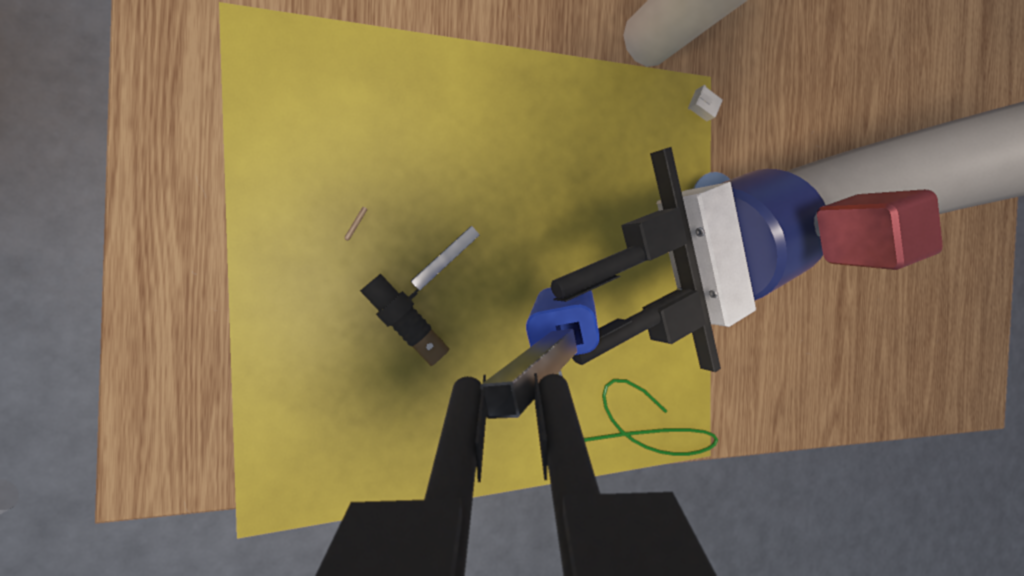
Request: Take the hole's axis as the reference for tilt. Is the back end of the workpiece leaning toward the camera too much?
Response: Yes

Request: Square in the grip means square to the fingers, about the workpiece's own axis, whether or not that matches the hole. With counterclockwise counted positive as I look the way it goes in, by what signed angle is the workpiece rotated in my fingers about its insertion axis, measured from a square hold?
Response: 11°

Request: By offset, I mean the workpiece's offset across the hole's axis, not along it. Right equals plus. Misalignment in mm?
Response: -2 mm

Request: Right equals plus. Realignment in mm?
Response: 2 mm

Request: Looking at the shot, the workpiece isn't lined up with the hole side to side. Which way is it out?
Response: Left

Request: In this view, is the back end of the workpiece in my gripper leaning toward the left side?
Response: Yes

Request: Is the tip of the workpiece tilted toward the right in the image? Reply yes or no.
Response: yes

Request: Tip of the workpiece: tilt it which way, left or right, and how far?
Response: 14° to the left
